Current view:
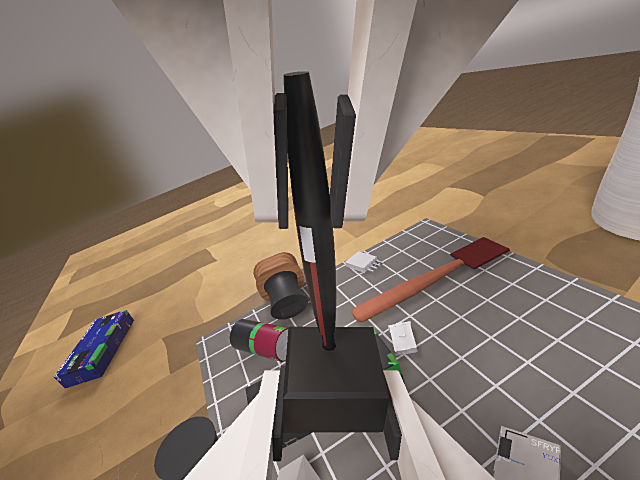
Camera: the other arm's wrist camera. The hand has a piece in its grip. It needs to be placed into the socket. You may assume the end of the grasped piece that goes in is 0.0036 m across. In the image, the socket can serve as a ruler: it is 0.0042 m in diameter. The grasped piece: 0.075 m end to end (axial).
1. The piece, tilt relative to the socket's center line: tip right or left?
Right
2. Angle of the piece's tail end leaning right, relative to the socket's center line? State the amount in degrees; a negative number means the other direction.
-6.9
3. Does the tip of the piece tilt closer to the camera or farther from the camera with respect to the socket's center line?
Farther
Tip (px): (328, 344)
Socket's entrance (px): (329, 345)
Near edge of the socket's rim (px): (328, 350)
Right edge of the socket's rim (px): (335, 345)
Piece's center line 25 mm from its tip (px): (321, 281)
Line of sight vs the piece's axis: 40.2 deg
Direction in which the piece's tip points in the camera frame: [0.09, 0.84, 0.54]
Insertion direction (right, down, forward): [-0.03, 0.87, 0.48]
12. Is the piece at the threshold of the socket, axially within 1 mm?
Yes
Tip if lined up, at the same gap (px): (329, 344)
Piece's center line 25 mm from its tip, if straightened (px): (332, 277)
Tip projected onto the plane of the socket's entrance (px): (328, 345)
